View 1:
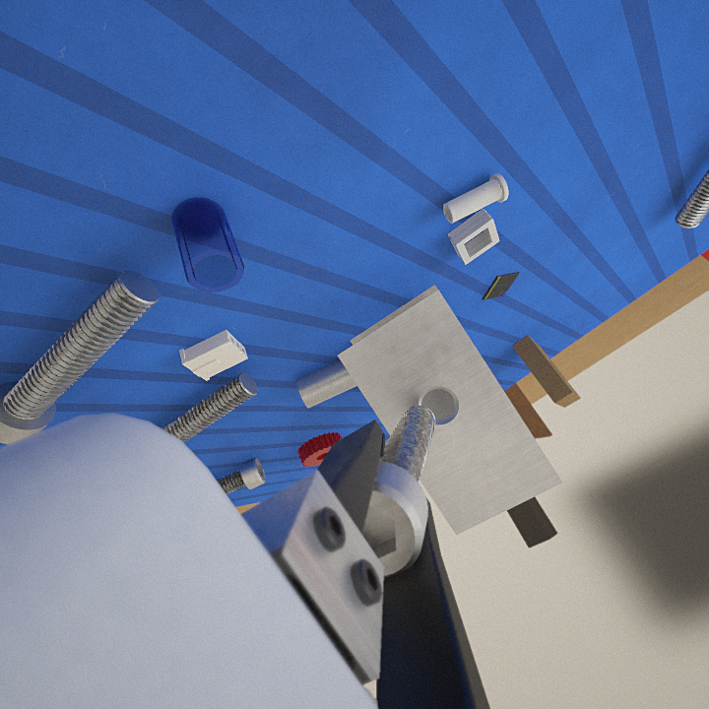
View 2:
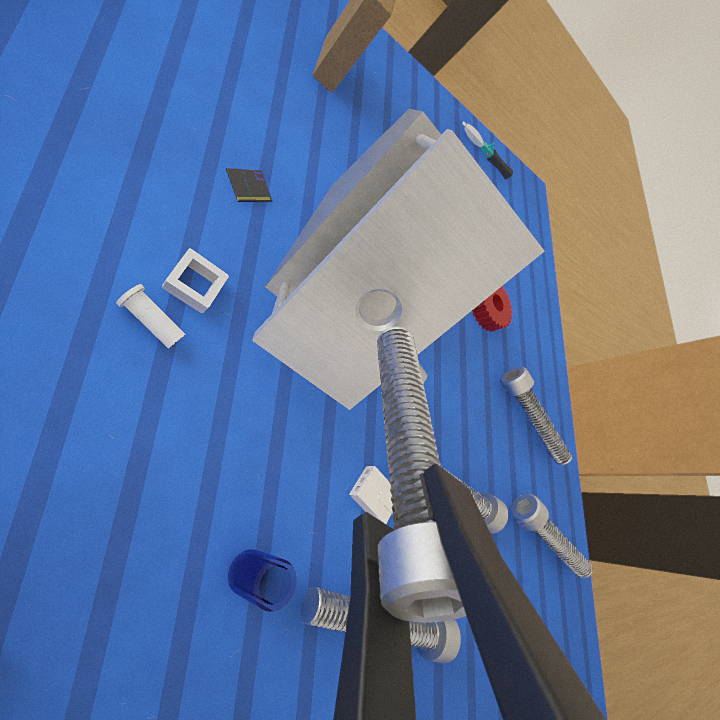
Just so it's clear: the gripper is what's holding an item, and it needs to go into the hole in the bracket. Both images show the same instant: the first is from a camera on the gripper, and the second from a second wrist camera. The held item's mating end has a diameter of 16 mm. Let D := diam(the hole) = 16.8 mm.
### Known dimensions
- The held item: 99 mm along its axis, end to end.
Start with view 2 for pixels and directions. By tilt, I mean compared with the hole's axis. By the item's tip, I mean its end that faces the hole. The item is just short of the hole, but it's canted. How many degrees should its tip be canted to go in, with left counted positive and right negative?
+2°
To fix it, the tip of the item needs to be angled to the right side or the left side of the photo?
It needs to be angled to the left side.
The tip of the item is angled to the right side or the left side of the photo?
It is angled to the right side.
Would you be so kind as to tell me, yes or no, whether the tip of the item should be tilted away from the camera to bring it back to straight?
Yes
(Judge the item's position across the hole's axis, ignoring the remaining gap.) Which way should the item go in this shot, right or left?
It should go left.
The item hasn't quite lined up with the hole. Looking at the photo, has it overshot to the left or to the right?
It has overshot to the right.
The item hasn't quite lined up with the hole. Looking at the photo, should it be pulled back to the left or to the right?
It should be pulled back to the left.
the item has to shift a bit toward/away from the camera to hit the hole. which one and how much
toward, 9.4 mm
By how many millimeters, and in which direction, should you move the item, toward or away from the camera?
9.4 mm toward the camera
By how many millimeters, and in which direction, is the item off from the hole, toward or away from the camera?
9.4 mm away from the camera
